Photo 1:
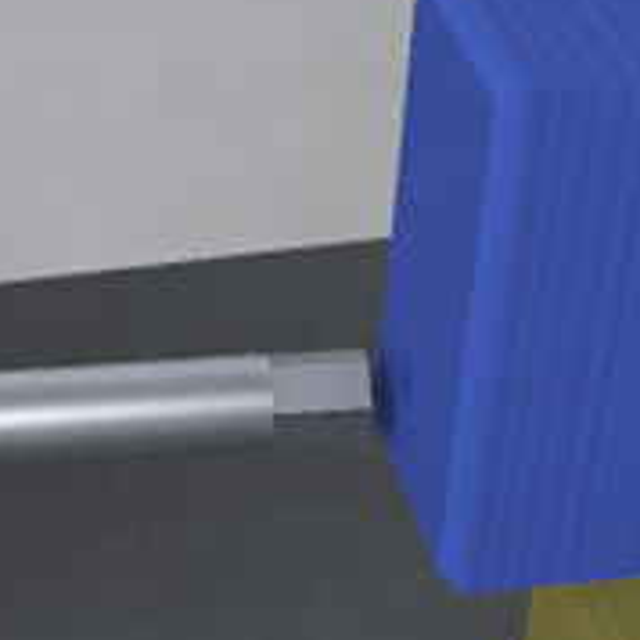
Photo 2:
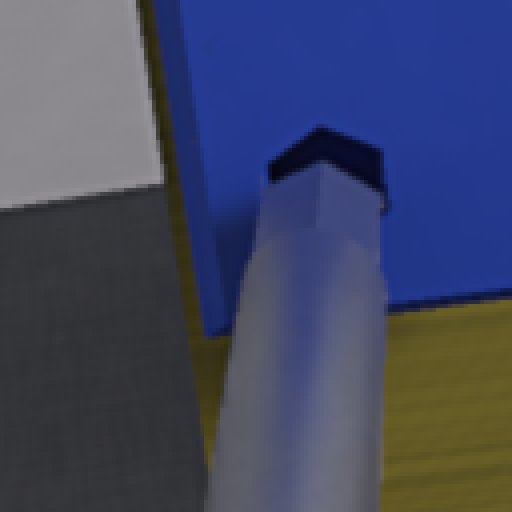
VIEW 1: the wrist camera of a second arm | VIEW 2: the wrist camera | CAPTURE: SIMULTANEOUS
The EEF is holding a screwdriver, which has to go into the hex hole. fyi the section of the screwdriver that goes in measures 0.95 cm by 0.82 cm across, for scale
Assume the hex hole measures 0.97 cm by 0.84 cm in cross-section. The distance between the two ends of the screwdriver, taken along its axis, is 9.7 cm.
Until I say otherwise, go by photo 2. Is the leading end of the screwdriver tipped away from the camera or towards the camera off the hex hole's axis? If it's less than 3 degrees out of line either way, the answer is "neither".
towards

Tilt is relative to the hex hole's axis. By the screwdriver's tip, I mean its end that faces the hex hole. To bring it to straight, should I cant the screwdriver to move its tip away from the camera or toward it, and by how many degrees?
Tip away from the camera, 4°

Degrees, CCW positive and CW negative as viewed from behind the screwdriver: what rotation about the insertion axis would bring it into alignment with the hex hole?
8°

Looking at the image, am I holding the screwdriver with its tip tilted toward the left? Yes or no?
No

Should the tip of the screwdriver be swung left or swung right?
It should be swung left.

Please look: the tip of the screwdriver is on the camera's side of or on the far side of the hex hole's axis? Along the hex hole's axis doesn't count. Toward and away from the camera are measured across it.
far side

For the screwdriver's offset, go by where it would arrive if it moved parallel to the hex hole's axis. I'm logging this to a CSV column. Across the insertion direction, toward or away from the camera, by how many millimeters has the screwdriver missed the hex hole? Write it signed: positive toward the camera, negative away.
-0.9
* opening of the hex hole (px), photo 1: (402, 389)
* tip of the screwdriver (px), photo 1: (372, 395)
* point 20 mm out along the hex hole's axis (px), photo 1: (201, 406)
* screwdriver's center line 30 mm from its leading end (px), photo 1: (65, 415)
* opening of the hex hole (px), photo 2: (328, 187)
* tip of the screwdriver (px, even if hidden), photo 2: (321, 217)
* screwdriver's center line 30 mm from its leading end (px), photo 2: (294, 483)
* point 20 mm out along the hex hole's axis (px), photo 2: (353, 315)
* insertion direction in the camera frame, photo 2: [0.00, -0.24, 0.97]
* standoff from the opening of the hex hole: 2.8 mm
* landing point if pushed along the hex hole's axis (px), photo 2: (319, 201)
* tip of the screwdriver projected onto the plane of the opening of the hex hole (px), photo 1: (400, 392)

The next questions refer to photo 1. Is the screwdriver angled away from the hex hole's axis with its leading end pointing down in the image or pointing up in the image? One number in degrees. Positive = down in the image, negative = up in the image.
+1
